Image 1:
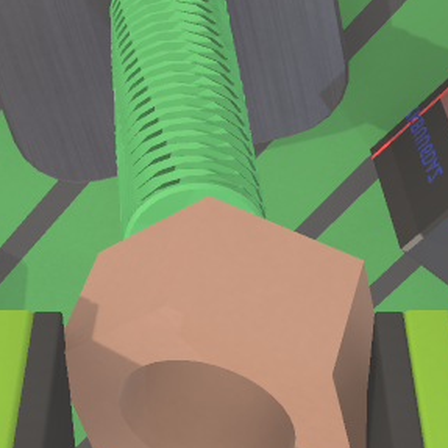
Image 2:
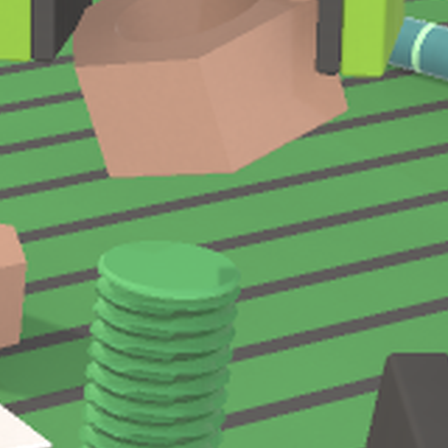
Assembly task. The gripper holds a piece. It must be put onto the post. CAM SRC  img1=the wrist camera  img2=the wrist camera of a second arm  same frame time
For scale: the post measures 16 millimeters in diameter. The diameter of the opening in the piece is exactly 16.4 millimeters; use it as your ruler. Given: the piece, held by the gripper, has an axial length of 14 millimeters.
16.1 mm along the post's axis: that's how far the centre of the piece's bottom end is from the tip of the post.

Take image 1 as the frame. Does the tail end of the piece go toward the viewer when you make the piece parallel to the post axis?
yes

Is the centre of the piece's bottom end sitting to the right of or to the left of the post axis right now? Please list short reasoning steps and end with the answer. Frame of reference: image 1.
Leading end at x=244, y=310, post at x=196, y=245
Gap along the axis ≈ 16.1 mm
Pushed straight on, it lands at x=229, y=211
Its miss has a component of 37.0 px to the right
Scale that way ≈ 9.53 px/mm
Offset = 37.0 / 9.53 = 3.9 mm
Answer: right

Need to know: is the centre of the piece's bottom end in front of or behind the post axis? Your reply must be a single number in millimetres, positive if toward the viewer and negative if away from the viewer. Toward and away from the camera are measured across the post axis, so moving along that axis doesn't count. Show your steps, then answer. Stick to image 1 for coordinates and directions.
Image 1: leading end at x=244, y=310, post at x=196, y=245
Image 2: leading end at x=223, y=118, post at x=169, y=265
Let g be the gap along the axis, d the offset away from image 1's camera, and s the offset to the right in image 1
s ≈ 3.9 mm
In image 1 it looks 6.6 mm out along the axis: 0.6 g + 0.8 d - 0.02 s = 6.6
In image 2 it looks 16.4 mm out along the axis: 0.93 g - 0.36 d - 0.01 s = 16.4
Solving: g = 16.2 mm, d = -3.8 mm
Answer: 3.8

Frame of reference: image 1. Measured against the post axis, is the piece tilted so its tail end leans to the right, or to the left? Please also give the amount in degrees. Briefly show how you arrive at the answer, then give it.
Leading end at x=244, y=310
10 mm back along its center line: x=216, y=390
If it were straight, that would be at x=255, y=381
The difference has a component of 39.6 px to the left
At about 11.09 px/mm, that's 39.6 / 11.09 = 3.6 mm
Its tail end leans asin(3.6 / 10) = 21° that way, so its leading end points to the right
Answer: left, 21 deg

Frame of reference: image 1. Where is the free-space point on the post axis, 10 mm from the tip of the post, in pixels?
x=203, y=306

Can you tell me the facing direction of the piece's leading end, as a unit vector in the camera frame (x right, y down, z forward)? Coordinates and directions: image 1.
[0.26, -0.74, 0.62]

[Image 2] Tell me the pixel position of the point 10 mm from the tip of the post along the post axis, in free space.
x=179, y=179

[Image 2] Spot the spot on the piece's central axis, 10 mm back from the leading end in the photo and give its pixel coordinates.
x=199, y=36

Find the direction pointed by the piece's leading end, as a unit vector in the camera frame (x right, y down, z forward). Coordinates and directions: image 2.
[0.36, 0.84, 0.41]

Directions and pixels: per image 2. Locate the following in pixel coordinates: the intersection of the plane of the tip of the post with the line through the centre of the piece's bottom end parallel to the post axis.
x=207, y=256
